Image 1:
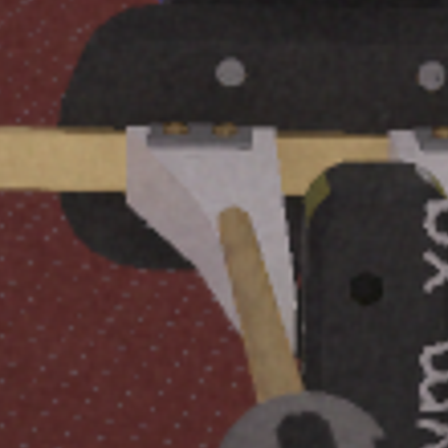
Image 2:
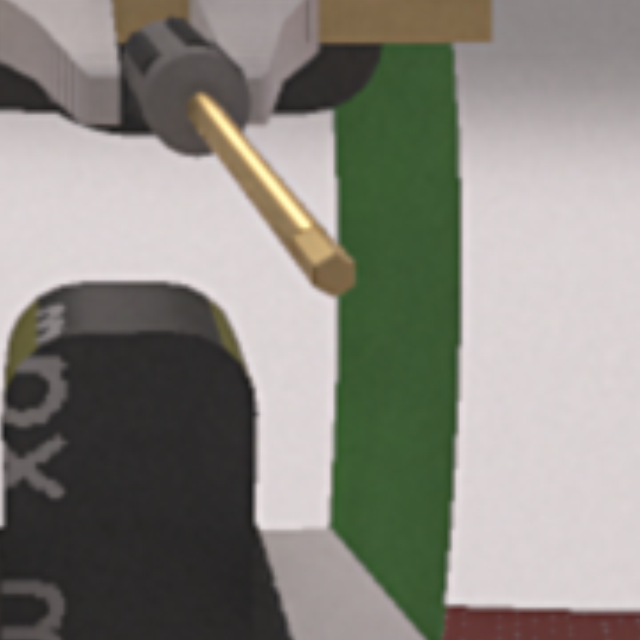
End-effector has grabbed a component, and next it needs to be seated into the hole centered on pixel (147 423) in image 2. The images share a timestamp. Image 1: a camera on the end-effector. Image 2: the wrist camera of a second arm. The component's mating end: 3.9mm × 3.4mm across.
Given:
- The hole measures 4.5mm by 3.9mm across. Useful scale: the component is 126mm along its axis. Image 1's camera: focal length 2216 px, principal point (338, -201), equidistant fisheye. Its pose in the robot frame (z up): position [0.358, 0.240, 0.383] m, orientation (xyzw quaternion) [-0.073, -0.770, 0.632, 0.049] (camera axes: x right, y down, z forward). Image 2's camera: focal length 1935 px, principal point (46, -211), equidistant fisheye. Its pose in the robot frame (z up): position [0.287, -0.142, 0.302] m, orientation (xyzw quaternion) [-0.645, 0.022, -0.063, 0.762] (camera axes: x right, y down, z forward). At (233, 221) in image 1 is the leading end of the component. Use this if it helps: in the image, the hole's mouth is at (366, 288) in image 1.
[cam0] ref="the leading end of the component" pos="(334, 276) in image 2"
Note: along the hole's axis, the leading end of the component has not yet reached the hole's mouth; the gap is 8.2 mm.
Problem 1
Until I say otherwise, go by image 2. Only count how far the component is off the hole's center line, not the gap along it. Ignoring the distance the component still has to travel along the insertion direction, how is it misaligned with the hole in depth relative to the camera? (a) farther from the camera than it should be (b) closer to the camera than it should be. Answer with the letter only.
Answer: b
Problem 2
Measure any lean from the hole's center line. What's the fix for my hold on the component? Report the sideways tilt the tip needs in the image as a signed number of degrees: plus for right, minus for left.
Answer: -3°
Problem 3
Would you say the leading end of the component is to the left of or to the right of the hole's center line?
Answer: right
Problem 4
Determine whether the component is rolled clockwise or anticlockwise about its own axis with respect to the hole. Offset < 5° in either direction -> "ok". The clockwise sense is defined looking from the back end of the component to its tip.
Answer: ok
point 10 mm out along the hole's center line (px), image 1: (372, 310)
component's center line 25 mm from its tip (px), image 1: (248, 274)
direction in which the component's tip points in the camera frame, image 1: [-0.10, -0.03, 0.99]
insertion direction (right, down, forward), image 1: [-0.06, -0.03, 1.00]
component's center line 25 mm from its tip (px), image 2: (282, 211)
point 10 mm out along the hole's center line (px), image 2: (141, 385)
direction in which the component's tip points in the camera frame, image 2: [0.05, 0.00, -1.00]
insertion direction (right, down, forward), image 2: [0.00, 0.00, -1.00]
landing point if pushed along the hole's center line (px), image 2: (349, 301)
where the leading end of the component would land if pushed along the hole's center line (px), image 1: (232, 205)
